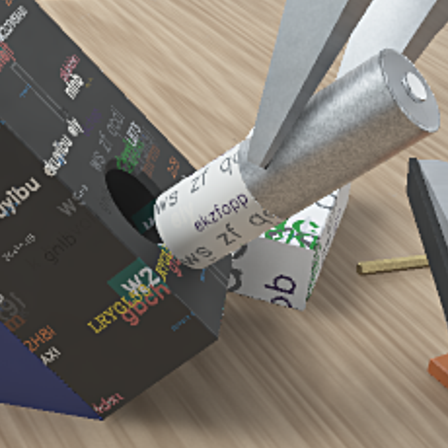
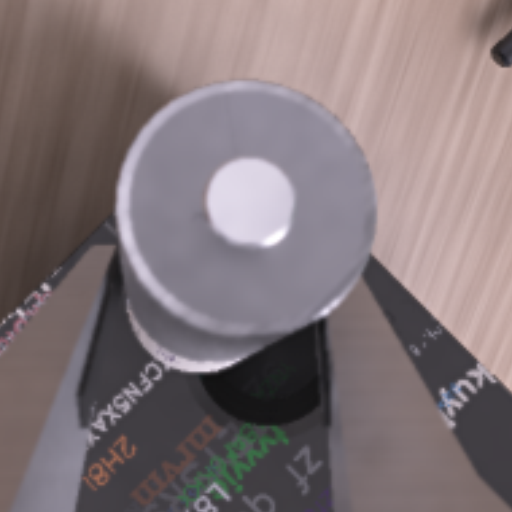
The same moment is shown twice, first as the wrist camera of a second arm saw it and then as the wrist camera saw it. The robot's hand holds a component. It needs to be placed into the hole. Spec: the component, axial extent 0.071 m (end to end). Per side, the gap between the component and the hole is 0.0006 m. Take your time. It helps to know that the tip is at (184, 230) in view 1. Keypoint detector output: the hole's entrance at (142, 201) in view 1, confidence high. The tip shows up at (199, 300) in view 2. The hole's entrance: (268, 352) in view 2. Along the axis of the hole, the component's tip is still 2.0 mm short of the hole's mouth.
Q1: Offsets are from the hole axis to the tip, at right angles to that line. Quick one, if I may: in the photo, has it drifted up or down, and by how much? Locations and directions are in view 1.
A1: Down, 11.8 mm
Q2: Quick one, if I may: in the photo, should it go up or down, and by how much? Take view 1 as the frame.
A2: Up, 11.8 mm
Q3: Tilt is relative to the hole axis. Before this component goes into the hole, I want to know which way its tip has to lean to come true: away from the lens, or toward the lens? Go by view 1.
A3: Toward the lens
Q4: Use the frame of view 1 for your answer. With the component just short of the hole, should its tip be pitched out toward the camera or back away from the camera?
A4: Out toward the camera
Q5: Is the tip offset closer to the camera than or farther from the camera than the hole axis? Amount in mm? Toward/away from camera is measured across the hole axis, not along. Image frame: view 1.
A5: 5.1 mm farther
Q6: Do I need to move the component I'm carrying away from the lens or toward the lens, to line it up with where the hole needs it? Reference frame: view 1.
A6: I need to move it toward the lens.
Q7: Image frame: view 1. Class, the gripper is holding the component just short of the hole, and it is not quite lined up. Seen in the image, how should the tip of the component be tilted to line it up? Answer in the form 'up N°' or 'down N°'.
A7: down 4°
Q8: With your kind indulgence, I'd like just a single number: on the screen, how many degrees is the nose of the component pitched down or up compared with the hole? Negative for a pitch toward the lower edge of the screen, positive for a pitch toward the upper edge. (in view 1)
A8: +4°
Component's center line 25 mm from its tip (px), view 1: (258, 184)
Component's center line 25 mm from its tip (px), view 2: (210, 278)
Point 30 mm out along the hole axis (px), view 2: (267, 376)
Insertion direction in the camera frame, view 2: [0.00, 0.07, 1.00]
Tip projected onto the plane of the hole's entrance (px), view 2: (200, 299)
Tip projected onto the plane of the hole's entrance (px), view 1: (178, 234)
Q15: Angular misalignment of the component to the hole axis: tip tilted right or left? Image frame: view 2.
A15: Left
